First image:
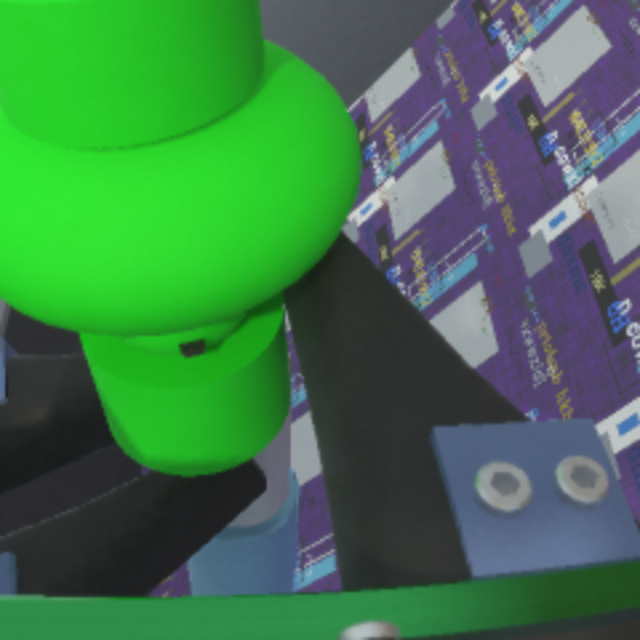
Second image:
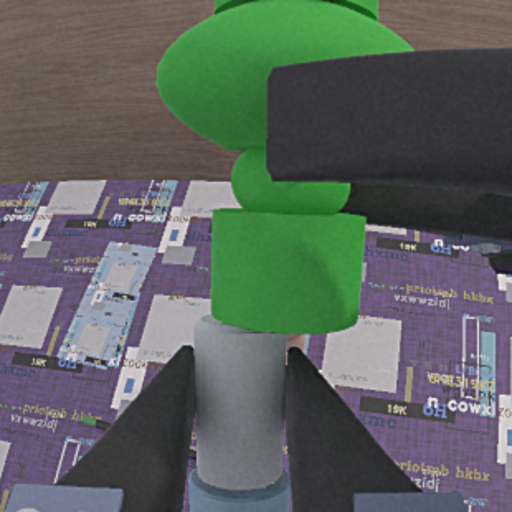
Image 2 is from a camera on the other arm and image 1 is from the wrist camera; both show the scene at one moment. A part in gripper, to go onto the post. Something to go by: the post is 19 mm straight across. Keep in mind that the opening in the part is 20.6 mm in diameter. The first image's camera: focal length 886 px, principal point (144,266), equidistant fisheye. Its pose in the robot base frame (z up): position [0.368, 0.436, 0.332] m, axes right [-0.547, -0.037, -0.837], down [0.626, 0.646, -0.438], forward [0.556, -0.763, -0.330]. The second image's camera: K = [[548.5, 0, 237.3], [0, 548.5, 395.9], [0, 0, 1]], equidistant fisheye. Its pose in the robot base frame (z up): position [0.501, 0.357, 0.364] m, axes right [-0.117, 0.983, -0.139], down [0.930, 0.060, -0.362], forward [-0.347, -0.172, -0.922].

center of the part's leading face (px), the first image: (198,399)
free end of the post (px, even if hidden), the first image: (233,361)
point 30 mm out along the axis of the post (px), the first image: (225,210)
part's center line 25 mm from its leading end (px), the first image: (174,280)
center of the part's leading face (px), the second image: (284,315)
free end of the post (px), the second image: (240,318)
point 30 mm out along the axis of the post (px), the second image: (240,170)
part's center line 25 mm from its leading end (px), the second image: (290,183)
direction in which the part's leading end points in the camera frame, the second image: [-0.03, 0.93, 0.38]
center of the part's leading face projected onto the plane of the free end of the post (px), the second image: (284,325)
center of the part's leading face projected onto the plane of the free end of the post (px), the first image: (199,408)
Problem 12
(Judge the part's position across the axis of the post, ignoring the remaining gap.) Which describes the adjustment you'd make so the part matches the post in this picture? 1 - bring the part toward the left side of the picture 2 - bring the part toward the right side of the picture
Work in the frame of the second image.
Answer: 1
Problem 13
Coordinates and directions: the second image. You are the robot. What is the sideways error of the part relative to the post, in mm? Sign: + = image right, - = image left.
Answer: +8.7 mm
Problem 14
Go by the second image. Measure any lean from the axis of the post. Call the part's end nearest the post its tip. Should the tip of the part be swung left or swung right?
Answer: It should be swung right.
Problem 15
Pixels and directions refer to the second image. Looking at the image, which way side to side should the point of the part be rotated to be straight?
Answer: Right
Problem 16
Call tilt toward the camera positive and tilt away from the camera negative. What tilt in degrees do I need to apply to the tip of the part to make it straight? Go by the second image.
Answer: +4°
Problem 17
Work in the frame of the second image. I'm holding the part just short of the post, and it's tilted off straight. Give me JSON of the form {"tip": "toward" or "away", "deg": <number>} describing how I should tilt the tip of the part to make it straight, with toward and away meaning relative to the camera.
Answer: {"tip": "toward", "deg": 4}
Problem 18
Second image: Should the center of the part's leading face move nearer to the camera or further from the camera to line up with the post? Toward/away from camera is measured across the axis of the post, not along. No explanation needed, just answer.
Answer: further
